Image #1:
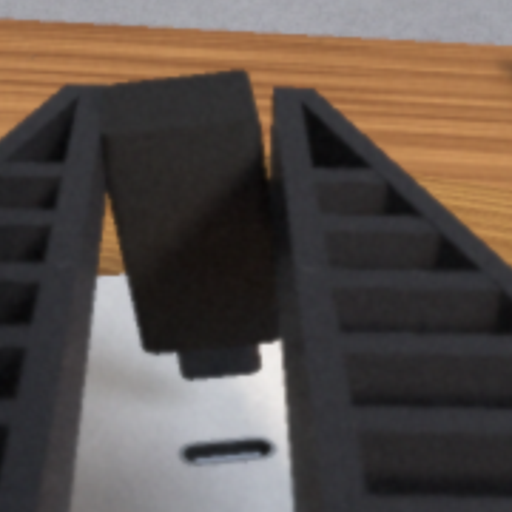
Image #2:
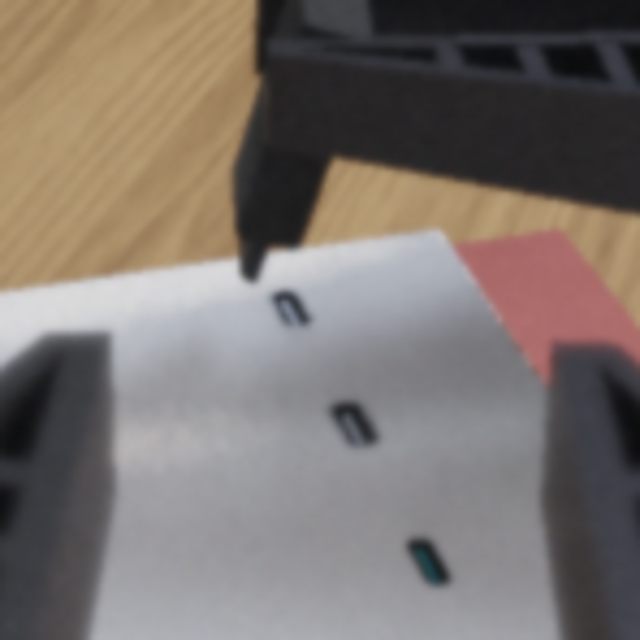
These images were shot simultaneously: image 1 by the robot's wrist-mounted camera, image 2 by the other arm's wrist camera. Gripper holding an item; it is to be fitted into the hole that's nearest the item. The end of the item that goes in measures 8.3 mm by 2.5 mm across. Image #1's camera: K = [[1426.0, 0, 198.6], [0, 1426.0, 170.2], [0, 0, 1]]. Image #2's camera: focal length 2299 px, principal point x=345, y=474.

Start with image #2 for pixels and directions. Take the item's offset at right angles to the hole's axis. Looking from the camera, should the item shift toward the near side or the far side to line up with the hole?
Far side
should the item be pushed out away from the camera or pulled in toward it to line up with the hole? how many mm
pushed out away from the camera, 1 mm
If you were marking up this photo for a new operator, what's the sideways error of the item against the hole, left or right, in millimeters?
Left, 5 mm
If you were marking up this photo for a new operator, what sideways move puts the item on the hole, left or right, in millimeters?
Right, 5 mm
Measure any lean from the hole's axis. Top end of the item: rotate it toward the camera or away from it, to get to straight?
Away
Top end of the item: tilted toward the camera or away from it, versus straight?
Toward
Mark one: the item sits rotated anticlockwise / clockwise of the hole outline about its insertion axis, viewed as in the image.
clockwise
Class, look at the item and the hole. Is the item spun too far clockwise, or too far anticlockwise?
clockwise
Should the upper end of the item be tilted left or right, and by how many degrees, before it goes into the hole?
Left, 18 degrees
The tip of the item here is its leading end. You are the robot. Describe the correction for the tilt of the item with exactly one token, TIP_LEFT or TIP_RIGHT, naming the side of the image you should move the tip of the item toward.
TIP_RIGHT
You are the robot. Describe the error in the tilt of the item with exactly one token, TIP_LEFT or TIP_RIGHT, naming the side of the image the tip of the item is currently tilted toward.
TIP_LEFT
